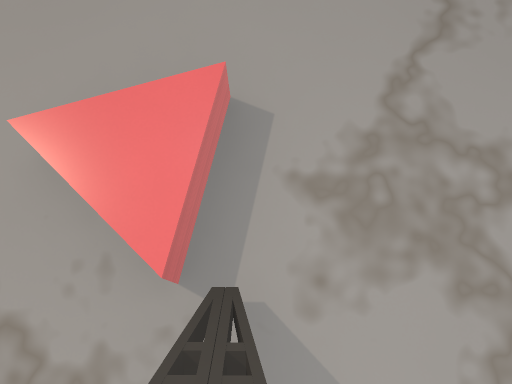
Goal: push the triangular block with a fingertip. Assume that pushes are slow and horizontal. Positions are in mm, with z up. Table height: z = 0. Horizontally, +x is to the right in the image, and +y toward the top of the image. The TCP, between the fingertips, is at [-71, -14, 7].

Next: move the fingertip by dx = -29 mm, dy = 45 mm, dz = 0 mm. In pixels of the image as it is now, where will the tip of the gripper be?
[139, 152]

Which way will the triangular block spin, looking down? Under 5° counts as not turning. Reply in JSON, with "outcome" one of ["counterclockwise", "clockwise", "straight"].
{"outcome": "clockwise"}
